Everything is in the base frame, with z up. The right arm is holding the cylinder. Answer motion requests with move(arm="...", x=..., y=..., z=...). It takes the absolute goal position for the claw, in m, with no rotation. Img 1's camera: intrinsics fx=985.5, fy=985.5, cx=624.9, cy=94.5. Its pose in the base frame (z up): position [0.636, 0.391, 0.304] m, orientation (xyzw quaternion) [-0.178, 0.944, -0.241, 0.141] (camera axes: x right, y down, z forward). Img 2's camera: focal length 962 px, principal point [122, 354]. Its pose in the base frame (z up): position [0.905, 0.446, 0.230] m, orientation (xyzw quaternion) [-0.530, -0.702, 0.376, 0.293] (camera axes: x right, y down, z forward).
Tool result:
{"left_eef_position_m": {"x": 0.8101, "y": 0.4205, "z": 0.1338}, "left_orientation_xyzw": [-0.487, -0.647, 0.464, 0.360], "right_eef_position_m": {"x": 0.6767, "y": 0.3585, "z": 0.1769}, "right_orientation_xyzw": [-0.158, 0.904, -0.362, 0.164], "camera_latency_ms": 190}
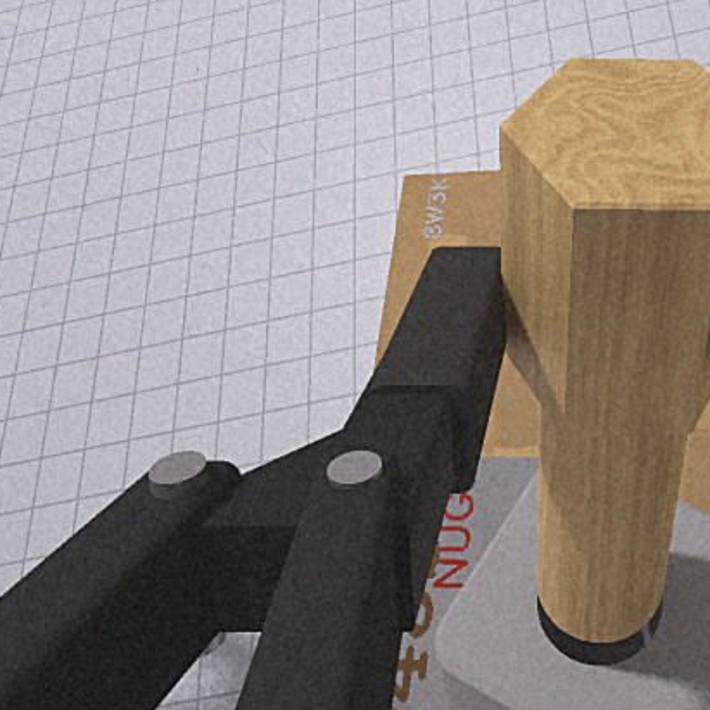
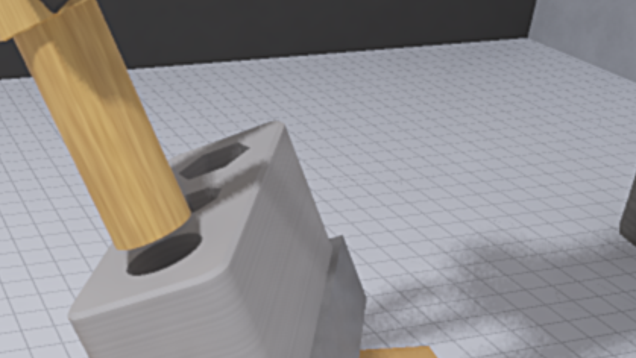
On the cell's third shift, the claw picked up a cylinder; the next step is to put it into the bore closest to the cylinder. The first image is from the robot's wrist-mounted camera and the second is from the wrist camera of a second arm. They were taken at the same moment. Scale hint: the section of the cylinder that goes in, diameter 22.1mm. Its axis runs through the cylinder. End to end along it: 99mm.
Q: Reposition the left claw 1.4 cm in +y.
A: move(arm="left", x=0.8101, y=0.4345, z=0.1338)
